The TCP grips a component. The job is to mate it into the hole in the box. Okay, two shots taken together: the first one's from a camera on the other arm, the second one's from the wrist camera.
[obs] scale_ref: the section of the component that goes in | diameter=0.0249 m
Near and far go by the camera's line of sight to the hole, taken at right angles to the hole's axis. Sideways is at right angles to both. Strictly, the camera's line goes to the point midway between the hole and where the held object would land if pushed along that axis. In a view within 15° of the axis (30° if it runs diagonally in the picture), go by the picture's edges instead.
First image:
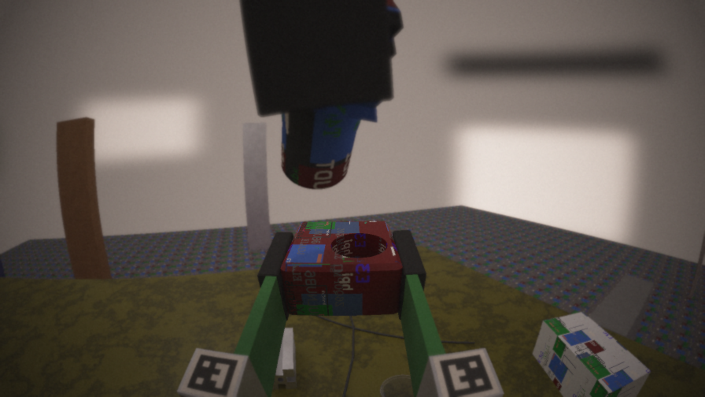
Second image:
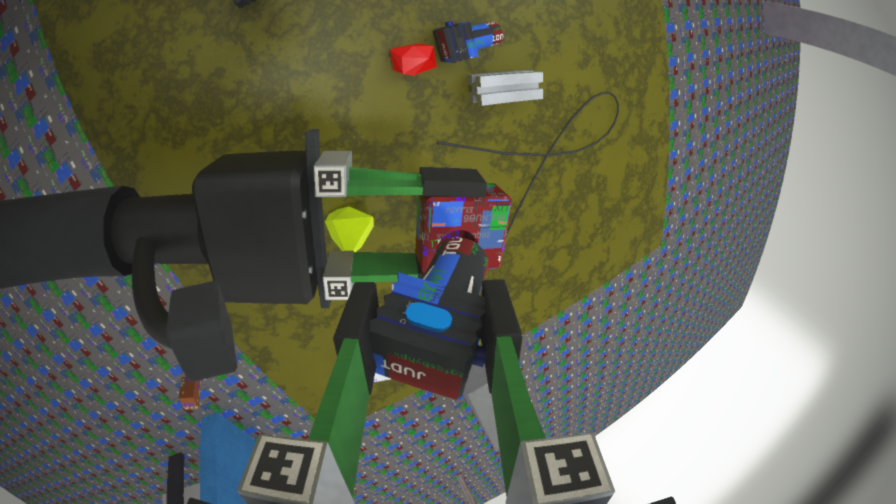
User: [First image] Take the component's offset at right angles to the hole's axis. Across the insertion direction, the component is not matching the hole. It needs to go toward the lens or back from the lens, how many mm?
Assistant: Back from the lens, 9.0 mm.

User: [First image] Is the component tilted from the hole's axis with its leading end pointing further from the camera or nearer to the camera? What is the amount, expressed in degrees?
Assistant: 32° further

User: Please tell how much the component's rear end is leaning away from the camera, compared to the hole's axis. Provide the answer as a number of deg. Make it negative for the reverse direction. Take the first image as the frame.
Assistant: -32

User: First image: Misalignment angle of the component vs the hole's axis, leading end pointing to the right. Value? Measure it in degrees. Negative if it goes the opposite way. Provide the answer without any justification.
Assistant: -9

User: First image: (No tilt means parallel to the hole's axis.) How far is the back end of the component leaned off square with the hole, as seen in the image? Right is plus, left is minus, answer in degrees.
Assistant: 9°
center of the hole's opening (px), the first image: (359, 244)
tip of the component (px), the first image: (314, 166)
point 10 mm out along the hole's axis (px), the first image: (358, 223)
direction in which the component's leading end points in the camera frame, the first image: [-0.18, 0.66, 0.73]
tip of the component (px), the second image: (462, 258)
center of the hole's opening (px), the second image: (457, 249)
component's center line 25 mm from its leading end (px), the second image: (447, 295)
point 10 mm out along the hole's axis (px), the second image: (462, 258)
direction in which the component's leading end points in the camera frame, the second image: [0.29, -0.61, 0.74]
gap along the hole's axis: 36.9 mm
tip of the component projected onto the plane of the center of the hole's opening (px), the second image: (443, 224)
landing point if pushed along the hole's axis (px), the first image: (319, 255)
